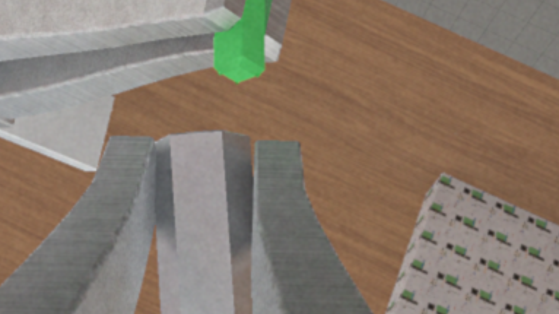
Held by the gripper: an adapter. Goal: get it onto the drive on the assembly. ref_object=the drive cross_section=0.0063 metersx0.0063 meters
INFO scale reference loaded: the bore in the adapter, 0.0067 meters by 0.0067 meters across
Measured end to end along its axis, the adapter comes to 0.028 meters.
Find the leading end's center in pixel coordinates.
[200, 139]

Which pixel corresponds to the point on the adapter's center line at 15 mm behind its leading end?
[206, 236]

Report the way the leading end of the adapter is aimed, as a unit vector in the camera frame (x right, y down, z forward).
[-0.07, -0.99, 0.14]

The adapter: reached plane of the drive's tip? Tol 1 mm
no

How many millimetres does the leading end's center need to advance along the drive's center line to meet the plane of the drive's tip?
14.7 mm

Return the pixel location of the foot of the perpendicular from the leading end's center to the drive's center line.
[238, 156]

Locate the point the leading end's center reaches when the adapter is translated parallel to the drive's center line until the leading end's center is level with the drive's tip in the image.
[202, 55]

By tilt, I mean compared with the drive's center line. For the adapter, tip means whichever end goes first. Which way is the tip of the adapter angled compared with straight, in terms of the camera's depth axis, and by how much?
Toward the camera, 14°

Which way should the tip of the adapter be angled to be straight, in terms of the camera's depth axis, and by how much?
Away from the camera, 14°

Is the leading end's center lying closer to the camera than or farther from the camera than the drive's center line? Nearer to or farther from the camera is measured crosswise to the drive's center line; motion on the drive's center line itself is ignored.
closer

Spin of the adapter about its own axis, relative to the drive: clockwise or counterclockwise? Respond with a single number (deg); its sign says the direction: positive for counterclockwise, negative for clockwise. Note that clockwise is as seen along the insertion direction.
-35

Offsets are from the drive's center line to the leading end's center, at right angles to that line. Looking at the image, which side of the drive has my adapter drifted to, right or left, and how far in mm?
Left, 6.0 mm

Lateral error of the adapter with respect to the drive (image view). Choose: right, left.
Left
